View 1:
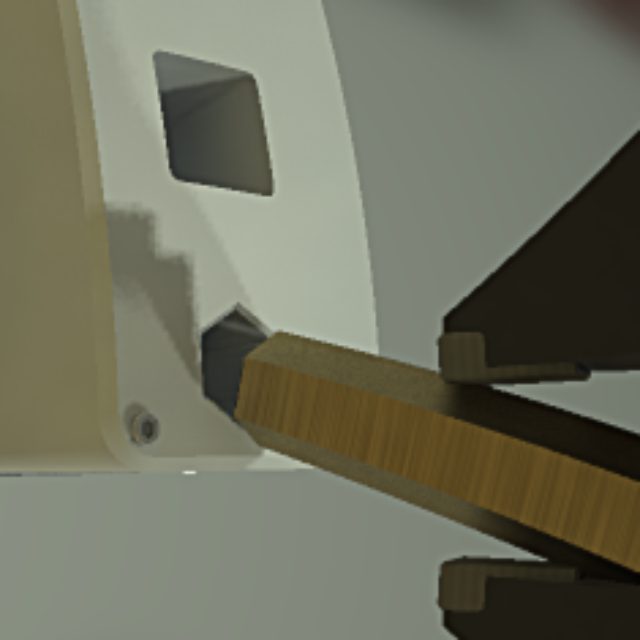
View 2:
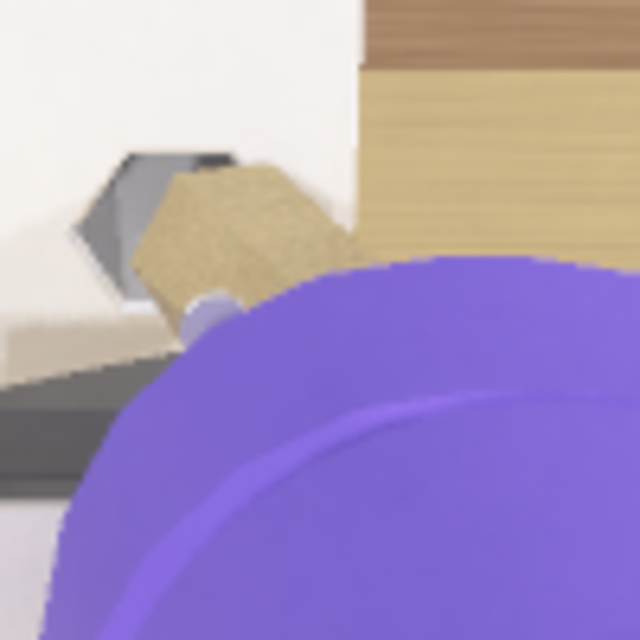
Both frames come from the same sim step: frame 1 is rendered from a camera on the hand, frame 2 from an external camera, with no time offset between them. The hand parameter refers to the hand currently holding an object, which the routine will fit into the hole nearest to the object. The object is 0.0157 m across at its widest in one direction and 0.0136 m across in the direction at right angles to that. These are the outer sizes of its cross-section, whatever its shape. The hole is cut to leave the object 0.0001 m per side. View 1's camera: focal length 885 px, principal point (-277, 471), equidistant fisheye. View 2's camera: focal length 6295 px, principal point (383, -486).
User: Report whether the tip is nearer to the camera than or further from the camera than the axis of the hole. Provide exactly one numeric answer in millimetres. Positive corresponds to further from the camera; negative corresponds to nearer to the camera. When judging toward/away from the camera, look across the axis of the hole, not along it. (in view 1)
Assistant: 0
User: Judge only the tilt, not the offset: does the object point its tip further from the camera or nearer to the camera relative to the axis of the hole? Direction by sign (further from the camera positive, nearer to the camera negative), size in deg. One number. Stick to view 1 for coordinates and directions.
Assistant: -10.6
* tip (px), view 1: (264, 387)
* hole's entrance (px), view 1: (242, 366)
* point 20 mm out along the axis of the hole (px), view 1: (344, 349)
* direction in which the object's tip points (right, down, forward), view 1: [-0.34, -0.29, 0.90]
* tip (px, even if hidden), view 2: (220, 246)
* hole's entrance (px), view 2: (177, 232)
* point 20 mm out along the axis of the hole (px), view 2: (190, 378)
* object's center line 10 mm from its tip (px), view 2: (265, 289)
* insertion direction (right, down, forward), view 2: [-0.08, -0.46, 0.89]
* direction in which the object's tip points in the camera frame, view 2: [-0.38, -0.23, 0.90]
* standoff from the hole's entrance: 3 mm
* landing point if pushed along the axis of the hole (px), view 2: (217, 222)
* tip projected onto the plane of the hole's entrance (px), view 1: (248, 389)
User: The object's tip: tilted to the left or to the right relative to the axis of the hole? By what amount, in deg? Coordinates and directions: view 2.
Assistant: left, 18.3°
